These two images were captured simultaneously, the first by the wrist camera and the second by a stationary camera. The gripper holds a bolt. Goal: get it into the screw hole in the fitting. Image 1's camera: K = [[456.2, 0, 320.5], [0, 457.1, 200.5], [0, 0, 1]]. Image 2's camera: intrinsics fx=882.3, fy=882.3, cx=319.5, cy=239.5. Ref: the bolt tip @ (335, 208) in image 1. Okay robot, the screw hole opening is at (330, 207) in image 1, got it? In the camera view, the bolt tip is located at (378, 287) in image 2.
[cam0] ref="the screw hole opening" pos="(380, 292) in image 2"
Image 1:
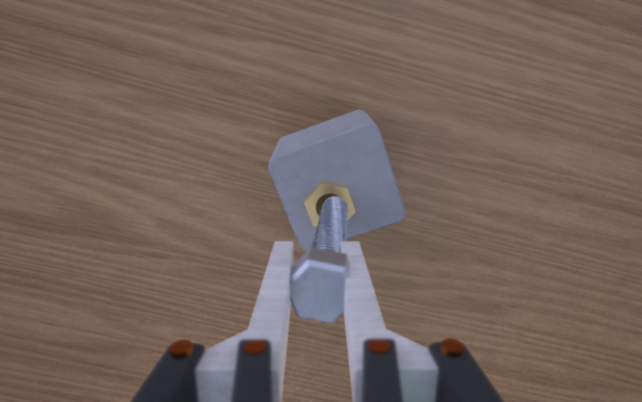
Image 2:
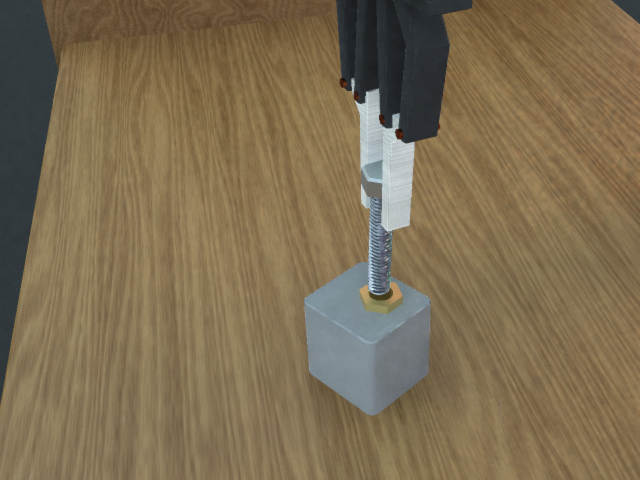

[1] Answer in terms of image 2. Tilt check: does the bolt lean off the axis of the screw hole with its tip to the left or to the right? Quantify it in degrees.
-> 2 degrees left
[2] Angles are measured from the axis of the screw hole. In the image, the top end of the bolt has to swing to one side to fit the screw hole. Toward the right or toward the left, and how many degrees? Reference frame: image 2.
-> Toward the left, 2°
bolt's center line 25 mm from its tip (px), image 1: (331, 228)
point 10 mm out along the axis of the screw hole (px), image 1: (330, 214)
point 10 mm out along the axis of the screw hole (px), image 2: (380, 277)
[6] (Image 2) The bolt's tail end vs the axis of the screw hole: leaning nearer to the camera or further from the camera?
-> nearer
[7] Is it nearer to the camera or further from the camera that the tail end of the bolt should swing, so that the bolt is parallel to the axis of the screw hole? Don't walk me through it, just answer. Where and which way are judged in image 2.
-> further
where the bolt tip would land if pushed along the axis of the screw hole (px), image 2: (378, 290)
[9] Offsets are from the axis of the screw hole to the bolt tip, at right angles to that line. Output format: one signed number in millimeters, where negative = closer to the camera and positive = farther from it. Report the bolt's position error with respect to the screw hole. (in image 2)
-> 2.0
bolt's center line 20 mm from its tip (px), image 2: (379, 259)
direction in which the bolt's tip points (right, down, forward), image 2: [0.02, 0.75, 0.66]
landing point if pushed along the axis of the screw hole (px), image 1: (335, 207)
